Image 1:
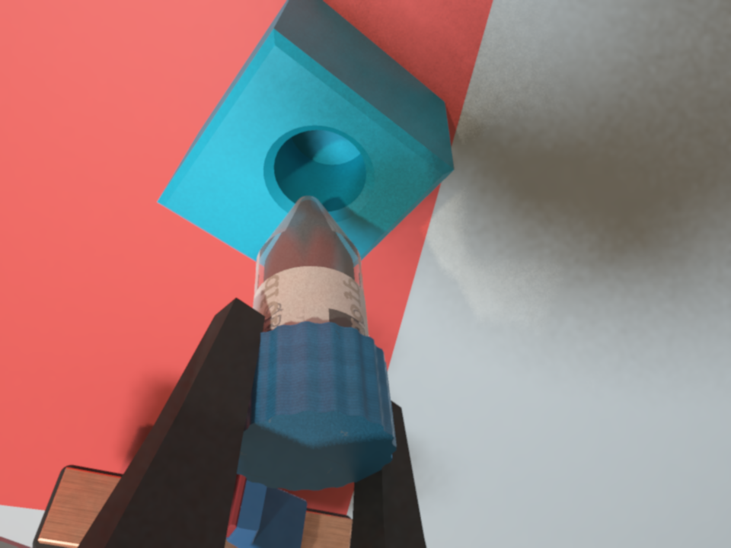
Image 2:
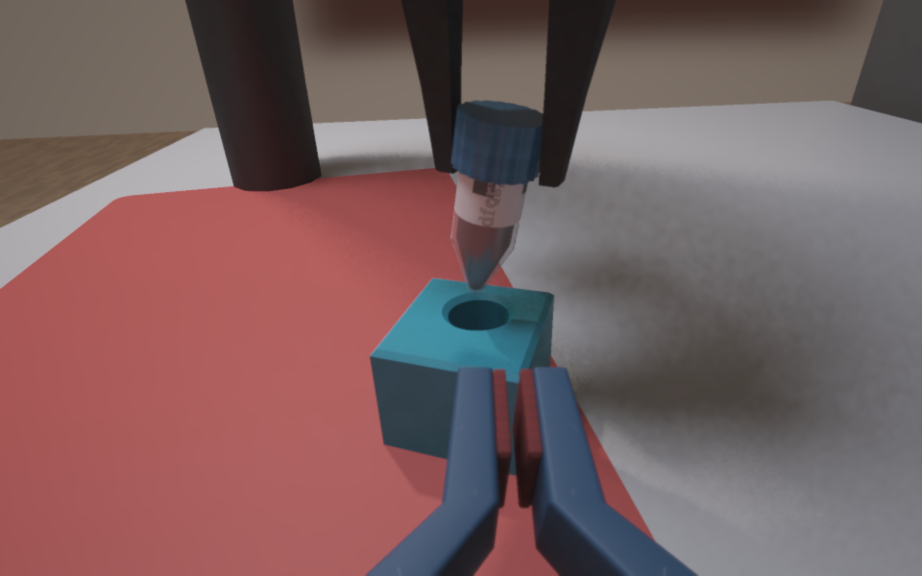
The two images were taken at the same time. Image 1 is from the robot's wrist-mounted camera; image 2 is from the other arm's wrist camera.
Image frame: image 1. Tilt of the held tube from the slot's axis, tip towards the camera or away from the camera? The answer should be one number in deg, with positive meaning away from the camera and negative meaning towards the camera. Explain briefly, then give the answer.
Tip at (308, 205)
50 mm back along its center line: (311, 420)
If it were straight, that would be at (265, 394)
The difference has a component of 21.4 px away from the camera
At about 4.3 px/mm, that's 21.4 / 4.3 = 5.0 mm
Its tail end leans asin(5.0 / 50) = 6° that way, so its tip points towards the camera
Final answer: -6

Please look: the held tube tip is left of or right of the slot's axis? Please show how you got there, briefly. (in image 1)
Tip at (308, 205), slot at (319, 177)
Gap along the axis ≈ 9.2 mm
Pushed straight in, it lands at (313, 182)
Its miss has a component of 4.5 px left
Scale that way ≈ 4.6 px/mm
Offset = 4.5 / 4.6 = 1.0 mm
Final answer: Left

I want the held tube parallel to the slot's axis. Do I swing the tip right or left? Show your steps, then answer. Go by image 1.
Tip at (308, 205)
50 mm back along its center line: (311, 420)
If it were straight, that would be at (265, 394)
The difference has a component of 51.4 px right
At about 6.86 px/mm, that's 51.4 / 6.86 = 7.5 mm
Its tail end leans asin(7.5 / 50) = 9° that way, so its tip points left
Final answer: Right

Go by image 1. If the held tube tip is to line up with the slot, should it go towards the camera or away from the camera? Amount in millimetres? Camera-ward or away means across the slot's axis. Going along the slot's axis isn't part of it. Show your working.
Image 1: tip at (308, 205), slot at (319, 177)
Image 2: tip at (475, 288), slot at (478, 310)
Let g be the gap along the axis, d the offset away from image 1's camera, and s the offset to the right in image 1
s ≈ -1.0 mm
In image 1 it looks 6.0 mm out along the axis: 0.51 g + 0.86 d + 0.01 s = 6.0
In image 2 it looks 7.0 mm out along the axis: 0.85 g - 0.52 d + 0.06 s = 7.0
Solving: g = 9.2 mm, d = 1.5 mm
Final answer: Towards, 1.5 mm
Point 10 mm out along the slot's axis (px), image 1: (313, 201)
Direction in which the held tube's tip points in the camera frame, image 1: [-0.08, -0.72, 0.68]
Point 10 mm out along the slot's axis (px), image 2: (477, 284)
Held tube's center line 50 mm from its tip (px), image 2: (500, 134)
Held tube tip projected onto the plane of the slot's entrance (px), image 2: (475, 313)

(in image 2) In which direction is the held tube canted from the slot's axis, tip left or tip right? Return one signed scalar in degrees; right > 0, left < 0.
-9

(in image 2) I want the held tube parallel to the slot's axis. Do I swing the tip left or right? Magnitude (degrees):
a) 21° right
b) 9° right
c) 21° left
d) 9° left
b
